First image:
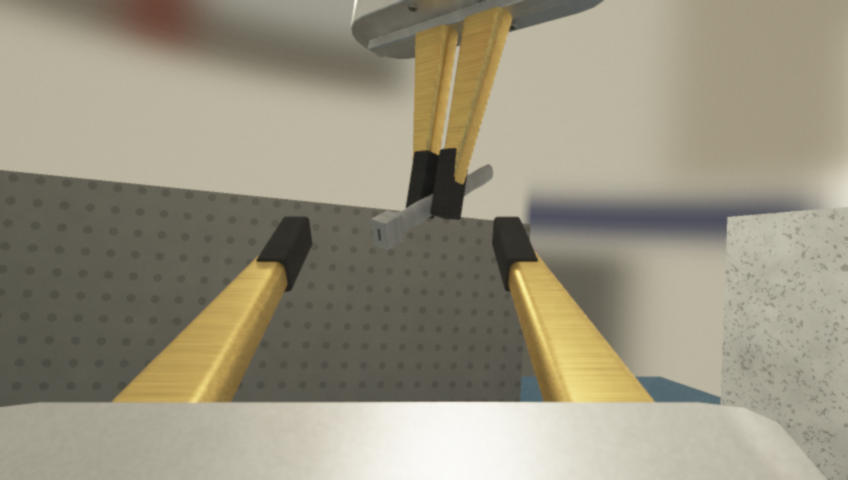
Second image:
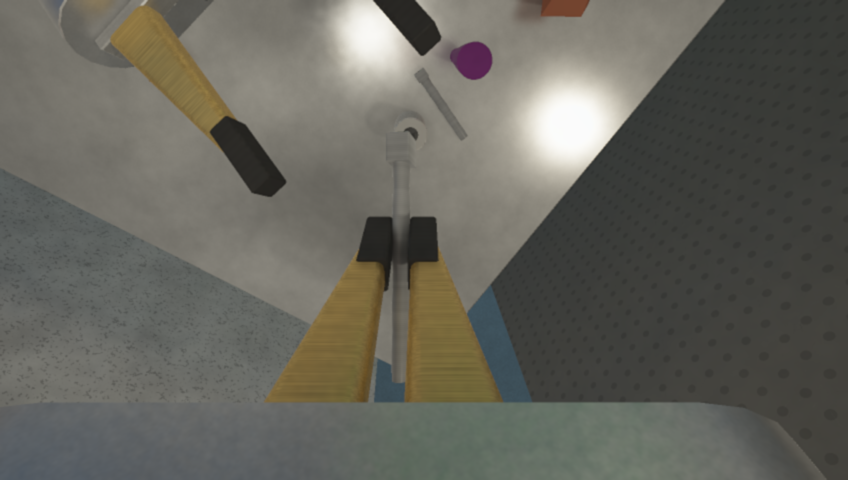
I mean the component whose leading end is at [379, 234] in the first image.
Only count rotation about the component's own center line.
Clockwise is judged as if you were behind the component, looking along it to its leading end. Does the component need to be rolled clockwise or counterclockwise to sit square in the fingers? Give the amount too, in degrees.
11.3 deg clockwise
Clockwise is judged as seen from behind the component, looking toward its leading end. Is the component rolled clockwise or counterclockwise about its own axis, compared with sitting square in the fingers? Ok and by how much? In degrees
11.3 deg counterclockwise
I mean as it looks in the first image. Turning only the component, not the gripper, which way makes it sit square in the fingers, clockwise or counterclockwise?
counterclockwise
